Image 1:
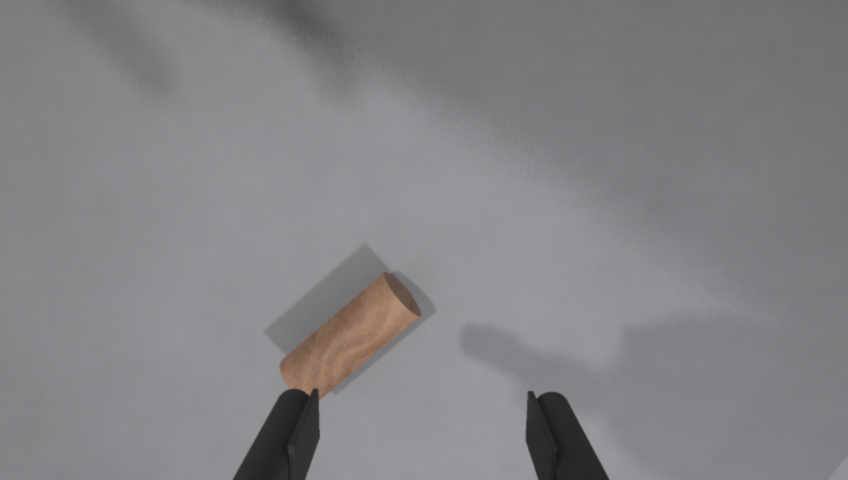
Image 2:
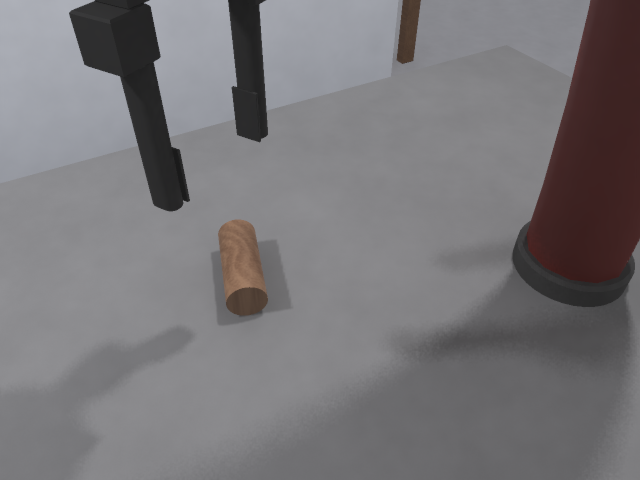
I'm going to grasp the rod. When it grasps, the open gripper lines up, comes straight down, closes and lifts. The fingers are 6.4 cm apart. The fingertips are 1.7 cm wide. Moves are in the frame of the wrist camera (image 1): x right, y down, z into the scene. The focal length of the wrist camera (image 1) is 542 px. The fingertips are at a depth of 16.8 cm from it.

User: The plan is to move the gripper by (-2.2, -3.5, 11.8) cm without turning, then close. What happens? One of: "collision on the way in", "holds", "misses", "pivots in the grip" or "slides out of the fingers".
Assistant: slides out of the fingers

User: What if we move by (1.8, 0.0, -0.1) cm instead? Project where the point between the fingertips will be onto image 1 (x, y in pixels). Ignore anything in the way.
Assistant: (482, 415)
